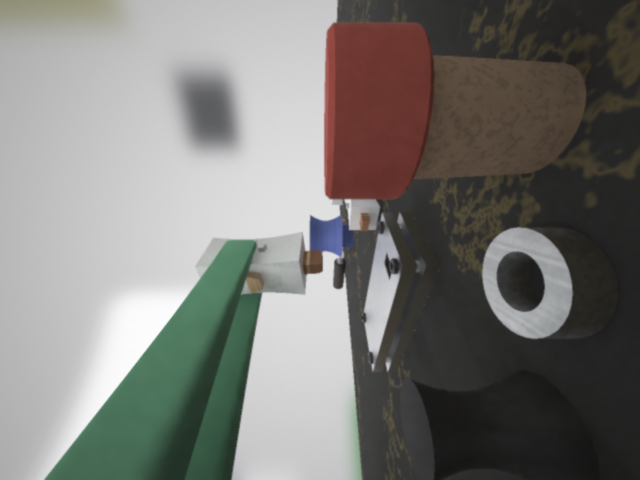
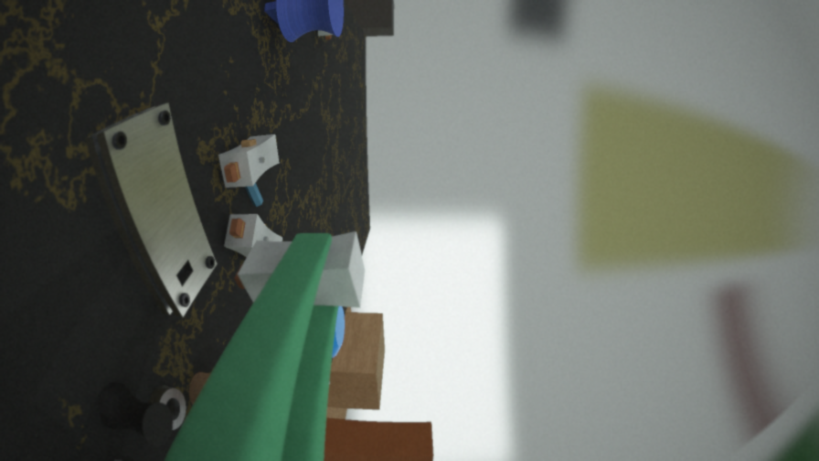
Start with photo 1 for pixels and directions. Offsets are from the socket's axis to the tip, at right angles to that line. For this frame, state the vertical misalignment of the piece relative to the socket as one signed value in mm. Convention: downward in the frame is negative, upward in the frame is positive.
+2 mm
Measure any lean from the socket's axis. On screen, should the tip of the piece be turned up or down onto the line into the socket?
down
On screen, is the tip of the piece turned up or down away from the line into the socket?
up
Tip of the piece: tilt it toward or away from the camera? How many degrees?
Away, 4°
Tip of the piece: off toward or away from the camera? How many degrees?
Toward, 4°
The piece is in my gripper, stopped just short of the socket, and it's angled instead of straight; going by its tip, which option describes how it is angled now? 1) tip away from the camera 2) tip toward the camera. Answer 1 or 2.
2
